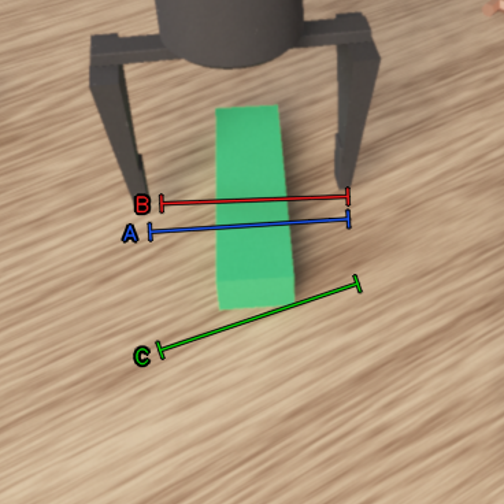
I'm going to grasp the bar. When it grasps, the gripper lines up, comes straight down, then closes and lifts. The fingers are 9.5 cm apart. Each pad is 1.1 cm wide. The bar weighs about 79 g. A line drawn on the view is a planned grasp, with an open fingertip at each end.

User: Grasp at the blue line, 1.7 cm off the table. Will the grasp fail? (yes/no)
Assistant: no
